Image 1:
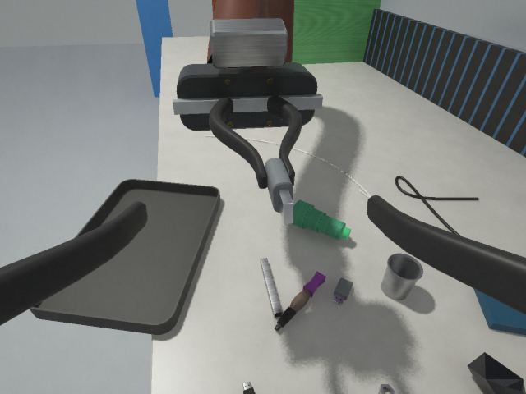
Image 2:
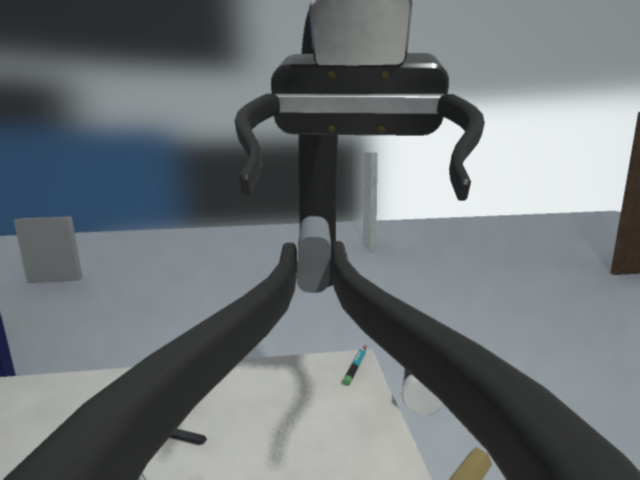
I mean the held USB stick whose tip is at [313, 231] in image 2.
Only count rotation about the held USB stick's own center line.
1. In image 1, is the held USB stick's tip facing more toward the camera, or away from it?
toward

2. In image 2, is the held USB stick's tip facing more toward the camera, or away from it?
away

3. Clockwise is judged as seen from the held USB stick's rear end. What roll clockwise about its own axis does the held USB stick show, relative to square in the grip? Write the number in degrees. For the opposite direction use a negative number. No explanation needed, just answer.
4
